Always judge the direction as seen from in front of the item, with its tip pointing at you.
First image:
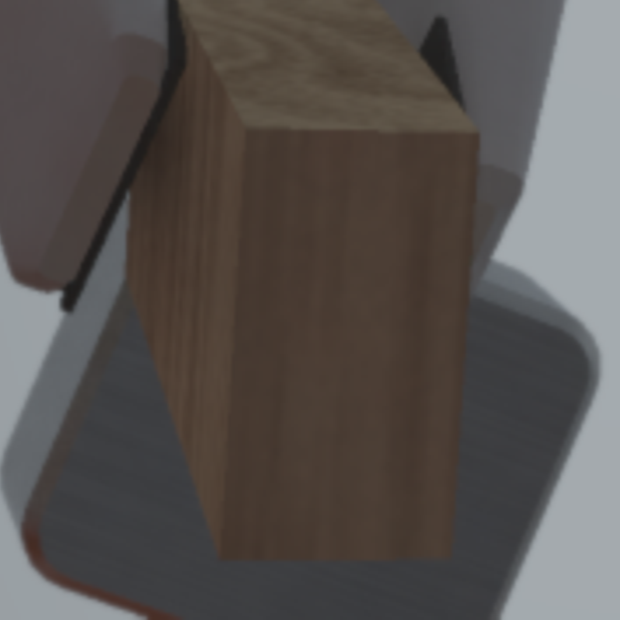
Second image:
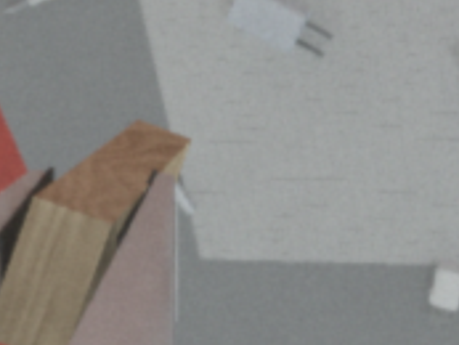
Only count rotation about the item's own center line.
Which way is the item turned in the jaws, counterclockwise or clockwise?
counterclockwise
